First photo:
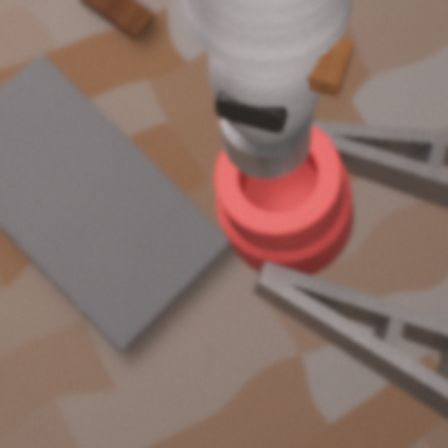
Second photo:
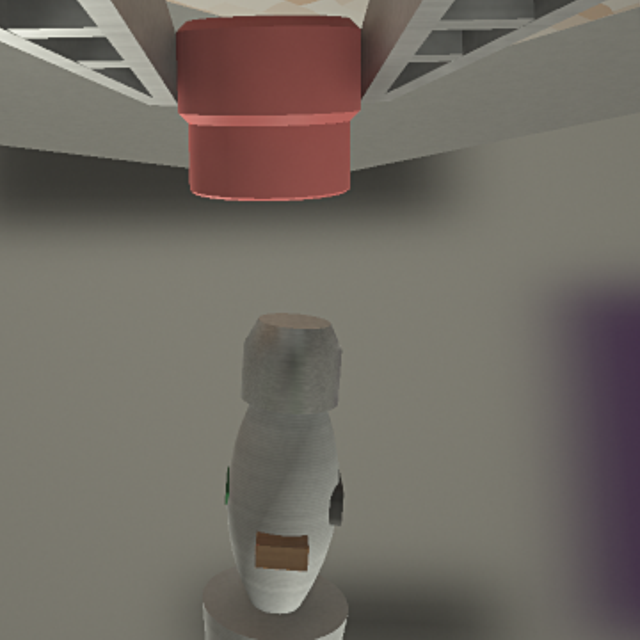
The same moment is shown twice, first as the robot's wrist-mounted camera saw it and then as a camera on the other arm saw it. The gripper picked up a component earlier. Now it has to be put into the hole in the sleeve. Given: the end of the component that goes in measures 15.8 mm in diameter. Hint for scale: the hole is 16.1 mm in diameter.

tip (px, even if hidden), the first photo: [266, 148]
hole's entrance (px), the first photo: [277, 173]
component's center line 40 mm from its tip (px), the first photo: [266, 25]
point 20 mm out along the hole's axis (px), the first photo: [266, 131]
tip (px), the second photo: [294, 320]
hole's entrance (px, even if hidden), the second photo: [269, 189]
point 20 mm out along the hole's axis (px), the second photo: [271, 311]
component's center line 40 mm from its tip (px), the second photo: [277, 559]
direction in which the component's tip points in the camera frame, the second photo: [0.06, -0.99, -0.08]
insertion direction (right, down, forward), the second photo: [-0.02, -0.99, -0.17]
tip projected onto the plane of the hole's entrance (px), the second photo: [293, 190]
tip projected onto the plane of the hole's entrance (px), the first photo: [278, 192]
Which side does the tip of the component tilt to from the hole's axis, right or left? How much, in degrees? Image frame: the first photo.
left, 7°
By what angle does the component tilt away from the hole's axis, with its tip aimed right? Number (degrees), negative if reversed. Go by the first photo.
-7
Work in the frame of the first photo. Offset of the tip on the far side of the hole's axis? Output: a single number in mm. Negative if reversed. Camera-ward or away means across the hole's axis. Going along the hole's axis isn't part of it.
-4
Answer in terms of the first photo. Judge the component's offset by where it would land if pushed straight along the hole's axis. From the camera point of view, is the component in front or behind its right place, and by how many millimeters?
In front, 4 mm
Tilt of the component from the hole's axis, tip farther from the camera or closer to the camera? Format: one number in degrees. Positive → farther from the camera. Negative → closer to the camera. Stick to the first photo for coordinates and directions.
-1
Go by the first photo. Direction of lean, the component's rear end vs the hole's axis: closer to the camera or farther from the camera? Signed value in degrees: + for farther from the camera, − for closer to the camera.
+1
